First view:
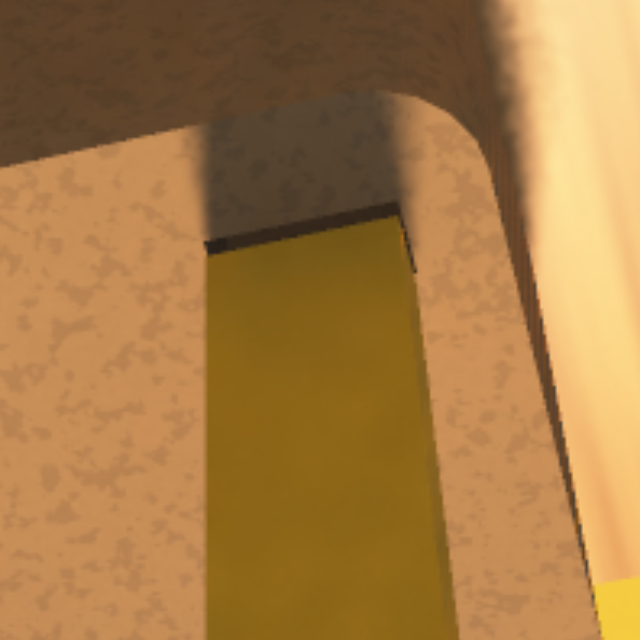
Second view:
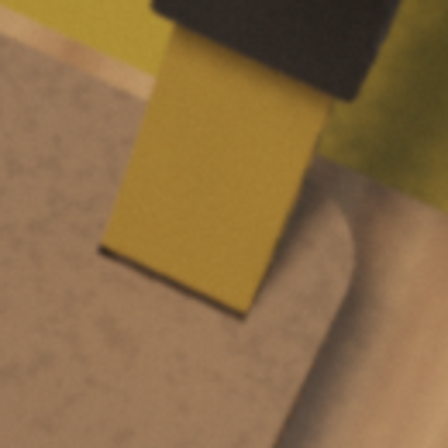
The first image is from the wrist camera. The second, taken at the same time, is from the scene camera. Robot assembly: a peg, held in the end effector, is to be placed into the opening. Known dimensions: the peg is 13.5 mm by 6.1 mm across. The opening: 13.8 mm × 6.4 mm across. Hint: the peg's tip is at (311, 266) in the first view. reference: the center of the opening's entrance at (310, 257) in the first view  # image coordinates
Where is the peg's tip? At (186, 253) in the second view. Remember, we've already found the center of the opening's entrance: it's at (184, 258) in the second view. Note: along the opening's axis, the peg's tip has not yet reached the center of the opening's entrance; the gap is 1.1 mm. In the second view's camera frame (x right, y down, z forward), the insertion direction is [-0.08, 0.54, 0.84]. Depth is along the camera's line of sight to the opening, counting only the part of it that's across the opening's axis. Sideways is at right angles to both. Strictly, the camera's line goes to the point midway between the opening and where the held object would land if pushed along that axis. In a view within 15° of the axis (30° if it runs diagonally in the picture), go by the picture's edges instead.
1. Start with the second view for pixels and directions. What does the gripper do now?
It's lined up and straight, so guide it straight in.
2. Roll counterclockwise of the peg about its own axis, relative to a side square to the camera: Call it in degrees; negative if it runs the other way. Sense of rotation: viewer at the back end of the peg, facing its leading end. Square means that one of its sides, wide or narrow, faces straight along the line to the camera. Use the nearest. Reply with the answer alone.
-6
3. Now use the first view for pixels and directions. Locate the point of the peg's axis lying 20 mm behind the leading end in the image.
(322, 451)
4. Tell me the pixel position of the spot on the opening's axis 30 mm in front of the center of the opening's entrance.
(326, 547)
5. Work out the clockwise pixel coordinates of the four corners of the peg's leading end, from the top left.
(215, 256), (391, 219), (406, 276), (233, 312)
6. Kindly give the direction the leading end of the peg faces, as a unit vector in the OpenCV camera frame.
[0.02, -0.55, 0.83]
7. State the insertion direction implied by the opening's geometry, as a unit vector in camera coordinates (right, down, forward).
[0.02, -0.55, 0.83]
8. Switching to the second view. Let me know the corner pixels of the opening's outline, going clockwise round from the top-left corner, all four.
(125, 194), (273, 264), (244, 323), (95, 253)
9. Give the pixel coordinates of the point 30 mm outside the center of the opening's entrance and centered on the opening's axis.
(246, 86)
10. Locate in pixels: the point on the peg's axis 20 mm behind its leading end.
(227, 140)
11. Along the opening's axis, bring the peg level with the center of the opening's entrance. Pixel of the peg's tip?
(184, 258)
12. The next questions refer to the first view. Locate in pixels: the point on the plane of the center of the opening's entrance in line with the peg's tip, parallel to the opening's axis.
(310, 257)
